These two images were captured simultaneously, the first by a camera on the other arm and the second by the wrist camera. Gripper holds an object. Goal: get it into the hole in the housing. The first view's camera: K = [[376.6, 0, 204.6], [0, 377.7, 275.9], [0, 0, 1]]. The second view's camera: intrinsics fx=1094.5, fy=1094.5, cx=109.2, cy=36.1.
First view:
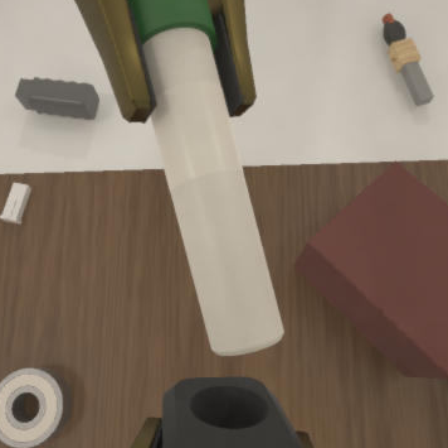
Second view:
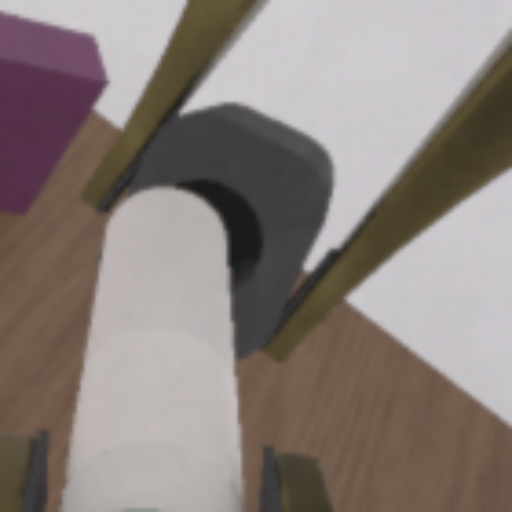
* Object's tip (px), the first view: (248, 344)
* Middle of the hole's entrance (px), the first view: (228, 405)
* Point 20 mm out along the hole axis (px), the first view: (233, 309)
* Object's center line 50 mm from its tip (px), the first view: (183, 91)
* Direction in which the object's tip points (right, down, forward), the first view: [0.25, 0.97, 0.02]
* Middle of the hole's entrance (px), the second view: (202, 239)
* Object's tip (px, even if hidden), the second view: (165, 239)
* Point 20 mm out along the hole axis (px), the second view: (177, 266)
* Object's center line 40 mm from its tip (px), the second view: (155, 453)
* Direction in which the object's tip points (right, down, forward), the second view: [0.07, -0.28, 0.96]
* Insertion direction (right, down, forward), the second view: [0.22, 0.03, 0.97]
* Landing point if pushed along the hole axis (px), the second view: (182, 224)
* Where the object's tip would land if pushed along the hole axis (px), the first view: (244, 406)
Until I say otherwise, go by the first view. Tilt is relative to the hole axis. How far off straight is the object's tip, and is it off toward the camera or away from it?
9°, toward the camera
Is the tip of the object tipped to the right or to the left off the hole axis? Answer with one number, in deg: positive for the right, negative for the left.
+18
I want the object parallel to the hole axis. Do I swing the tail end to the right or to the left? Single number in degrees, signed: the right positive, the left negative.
+18
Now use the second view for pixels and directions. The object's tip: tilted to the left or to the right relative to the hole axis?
Left
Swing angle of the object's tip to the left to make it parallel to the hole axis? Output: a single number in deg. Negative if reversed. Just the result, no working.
-8
